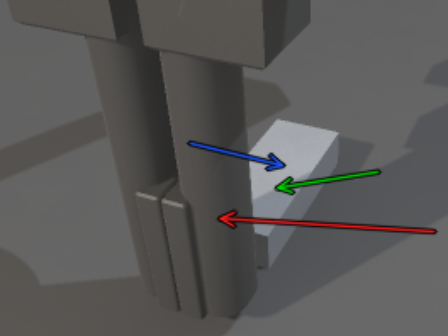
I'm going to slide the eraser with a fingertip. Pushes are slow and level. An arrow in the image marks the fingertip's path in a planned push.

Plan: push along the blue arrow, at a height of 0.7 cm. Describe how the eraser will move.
It slides, and turns clockwise by about 40° (seen from above).
